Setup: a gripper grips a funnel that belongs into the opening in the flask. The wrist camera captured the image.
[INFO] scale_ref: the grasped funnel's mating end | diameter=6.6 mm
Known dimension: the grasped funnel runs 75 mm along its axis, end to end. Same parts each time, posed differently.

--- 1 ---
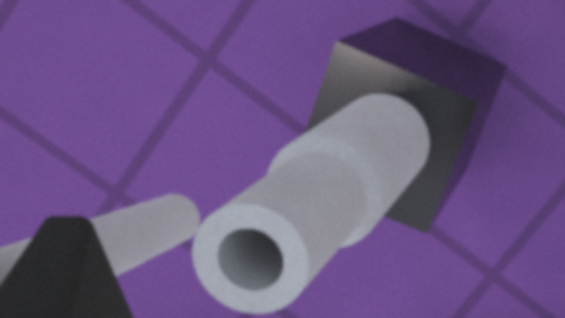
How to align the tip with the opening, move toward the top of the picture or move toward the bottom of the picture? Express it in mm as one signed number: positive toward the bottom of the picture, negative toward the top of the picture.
9.8

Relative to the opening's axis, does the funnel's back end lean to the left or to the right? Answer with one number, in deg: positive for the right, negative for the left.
0

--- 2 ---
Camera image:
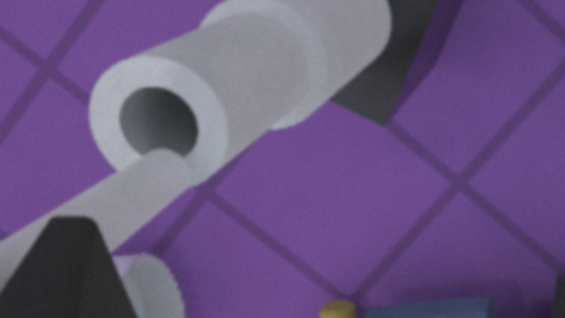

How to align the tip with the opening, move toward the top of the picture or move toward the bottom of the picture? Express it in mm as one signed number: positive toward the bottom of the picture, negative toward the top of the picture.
-4.9

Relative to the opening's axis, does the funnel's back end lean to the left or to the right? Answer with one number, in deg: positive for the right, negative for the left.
0

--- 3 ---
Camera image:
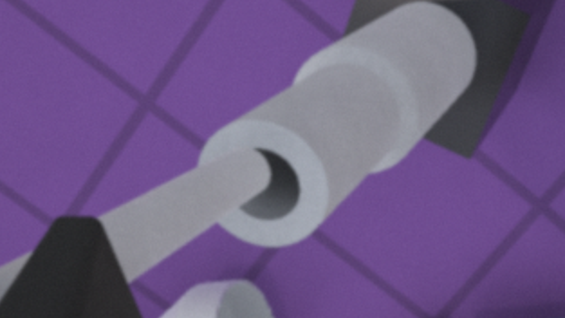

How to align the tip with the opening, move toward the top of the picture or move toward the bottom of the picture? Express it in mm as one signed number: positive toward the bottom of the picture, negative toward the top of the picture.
2.5

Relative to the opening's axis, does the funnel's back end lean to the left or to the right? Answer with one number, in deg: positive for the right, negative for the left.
-6

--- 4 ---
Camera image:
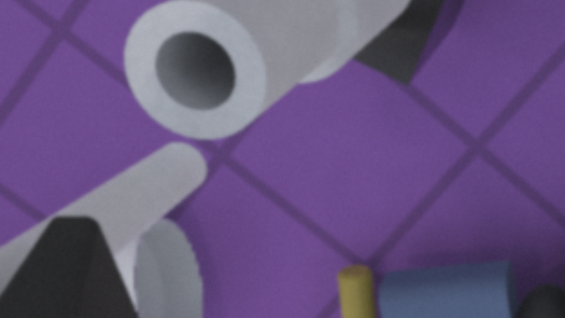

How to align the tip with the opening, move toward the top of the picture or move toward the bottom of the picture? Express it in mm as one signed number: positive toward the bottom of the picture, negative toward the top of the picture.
-9.8

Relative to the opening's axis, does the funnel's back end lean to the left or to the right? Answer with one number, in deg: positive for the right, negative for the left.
-2

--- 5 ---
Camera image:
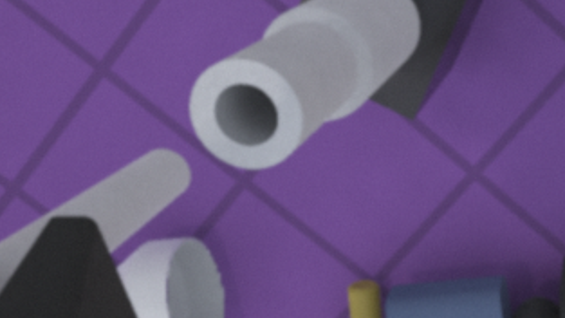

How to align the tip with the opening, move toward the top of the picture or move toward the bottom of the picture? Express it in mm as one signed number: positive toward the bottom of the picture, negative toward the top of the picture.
0.0

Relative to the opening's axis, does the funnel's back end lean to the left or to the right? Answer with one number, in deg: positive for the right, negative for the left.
0

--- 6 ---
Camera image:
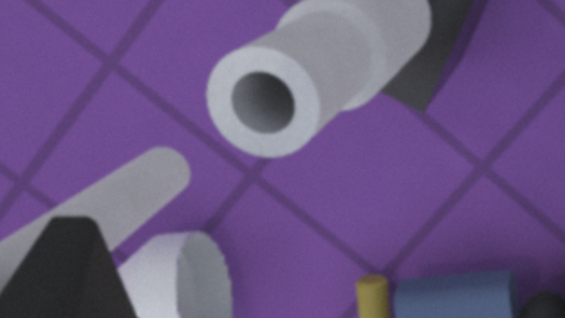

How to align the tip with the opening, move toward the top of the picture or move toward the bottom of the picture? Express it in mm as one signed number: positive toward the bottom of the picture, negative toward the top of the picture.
-1.2

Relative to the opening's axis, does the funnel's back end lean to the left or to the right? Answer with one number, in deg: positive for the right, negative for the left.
0

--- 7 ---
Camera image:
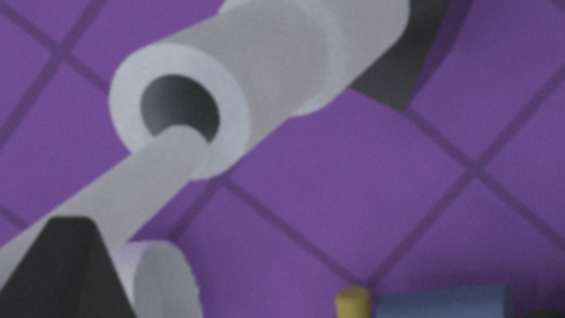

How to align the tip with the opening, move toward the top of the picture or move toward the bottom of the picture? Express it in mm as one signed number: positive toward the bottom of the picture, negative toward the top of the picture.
-3.7

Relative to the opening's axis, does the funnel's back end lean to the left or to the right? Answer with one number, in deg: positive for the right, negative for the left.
-2

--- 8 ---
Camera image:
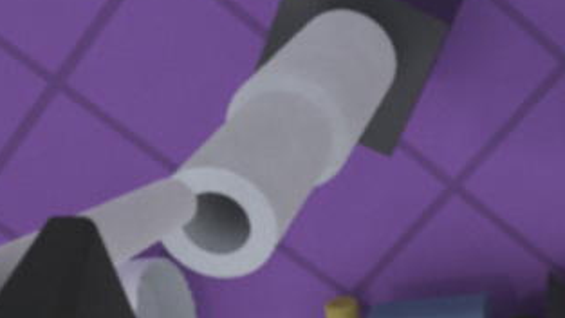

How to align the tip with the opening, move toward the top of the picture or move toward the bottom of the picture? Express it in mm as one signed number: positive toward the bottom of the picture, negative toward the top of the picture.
7.4

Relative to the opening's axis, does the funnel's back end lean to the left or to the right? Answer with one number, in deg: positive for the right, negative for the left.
-2
